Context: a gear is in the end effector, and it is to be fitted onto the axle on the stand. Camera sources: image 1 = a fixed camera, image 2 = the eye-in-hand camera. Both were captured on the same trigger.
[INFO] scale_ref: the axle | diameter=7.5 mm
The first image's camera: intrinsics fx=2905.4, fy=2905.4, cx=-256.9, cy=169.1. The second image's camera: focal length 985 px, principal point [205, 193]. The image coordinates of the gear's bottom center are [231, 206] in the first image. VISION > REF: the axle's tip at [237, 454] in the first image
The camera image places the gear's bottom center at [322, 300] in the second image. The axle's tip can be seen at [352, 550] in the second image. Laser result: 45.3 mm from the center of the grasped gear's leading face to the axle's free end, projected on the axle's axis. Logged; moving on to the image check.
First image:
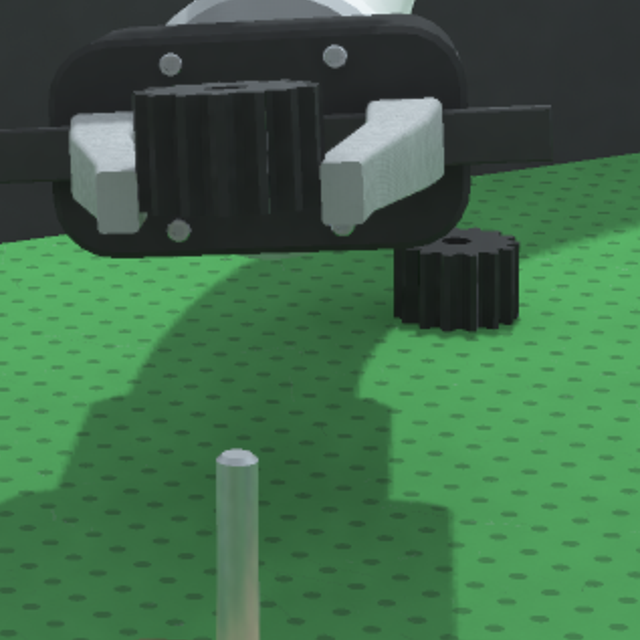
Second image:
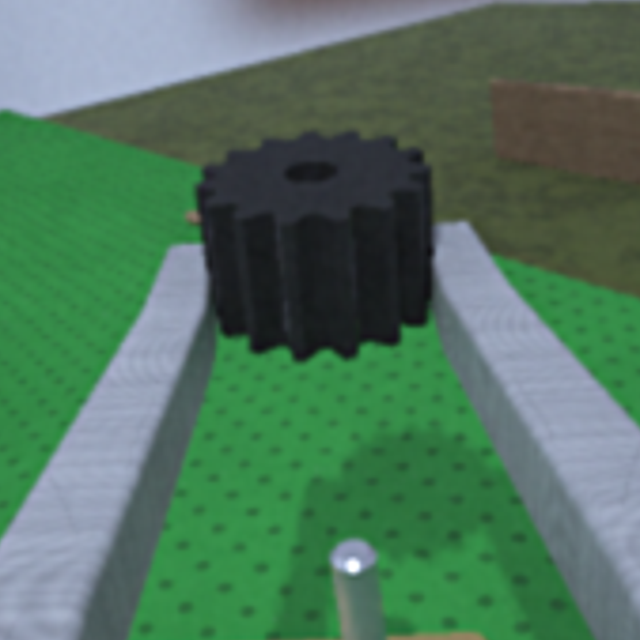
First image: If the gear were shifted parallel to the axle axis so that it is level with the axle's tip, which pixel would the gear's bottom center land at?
[233, 451]

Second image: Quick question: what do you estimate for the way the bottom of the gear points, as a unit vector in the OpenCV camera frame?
[0.12, 0.91, 0.40]

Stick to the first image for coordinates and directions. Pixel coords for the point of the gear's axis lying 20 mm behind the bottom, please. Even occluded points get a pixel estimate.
[226, 93]

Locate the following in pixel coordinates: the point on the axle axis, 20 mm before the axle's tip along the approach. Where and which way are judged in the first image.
[236, 346]

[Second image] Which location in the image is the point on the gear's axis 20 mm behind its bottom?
[311, 178]

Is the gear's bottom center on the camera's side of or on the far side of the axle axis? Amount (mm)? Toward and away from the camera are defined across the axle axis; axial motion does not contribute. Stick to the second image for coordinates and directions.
camera's side, 1 mm

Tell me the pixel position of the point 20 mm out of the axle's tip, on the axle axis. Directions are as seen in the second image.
[337, 443]

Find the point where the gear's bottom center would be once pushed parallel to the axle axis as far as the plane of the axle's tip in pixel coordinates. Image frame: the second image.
[357, 555]

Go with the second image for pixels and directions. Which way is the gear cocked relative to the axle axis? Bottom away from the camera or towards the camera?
away

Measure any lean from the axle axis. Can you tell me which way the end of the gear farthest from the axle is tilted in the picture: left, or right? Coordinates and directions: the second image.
Right

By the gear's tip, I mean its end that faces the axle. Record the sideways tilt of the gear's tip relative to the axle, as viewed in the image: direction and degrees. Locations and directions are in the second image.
Left, 2°
